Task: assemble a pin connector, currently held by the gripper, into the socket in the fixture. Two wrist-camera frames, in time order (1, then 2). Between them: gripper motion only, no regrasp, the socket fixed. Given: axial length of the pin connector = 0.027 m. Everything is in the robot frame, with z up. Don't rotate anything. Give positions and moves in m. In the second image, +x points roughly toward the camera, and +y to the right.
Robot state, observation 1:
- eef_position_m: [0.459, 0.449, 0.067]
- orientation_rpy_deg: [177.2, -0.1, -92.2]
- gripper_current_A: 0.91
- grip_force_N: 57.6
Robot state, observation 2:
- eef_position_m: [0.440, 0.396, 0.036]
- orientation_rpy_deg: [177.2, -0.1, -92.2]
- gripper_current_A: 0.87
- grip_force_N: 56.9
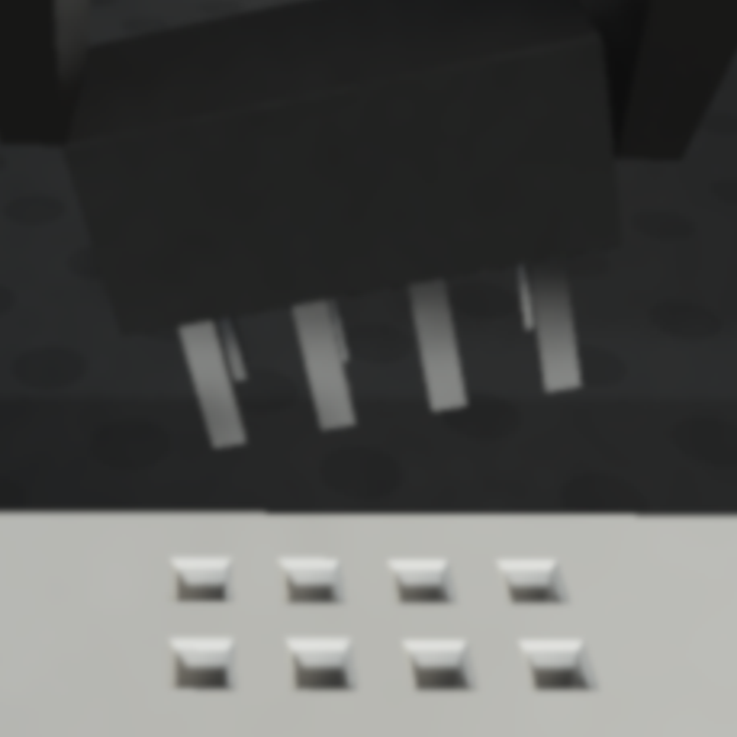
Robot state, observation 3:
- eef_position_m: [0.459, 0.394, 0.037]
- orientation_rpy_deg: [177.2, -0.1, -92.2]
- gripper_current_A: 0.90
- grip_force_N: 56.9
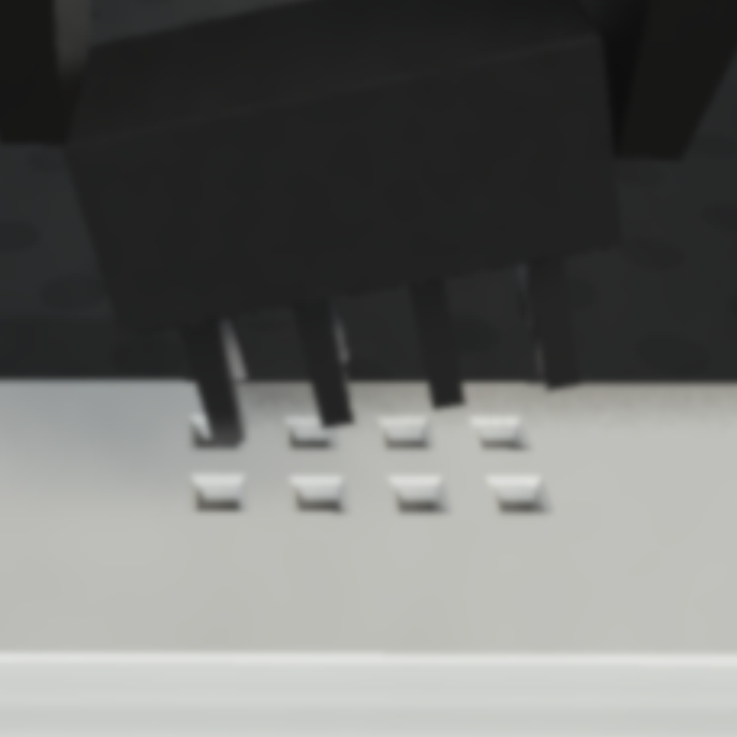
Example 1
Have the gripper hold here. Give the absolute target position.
[0.459, 0.394, 0.037]

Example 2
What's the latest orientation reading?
[177.2, -0.1, -92.2]
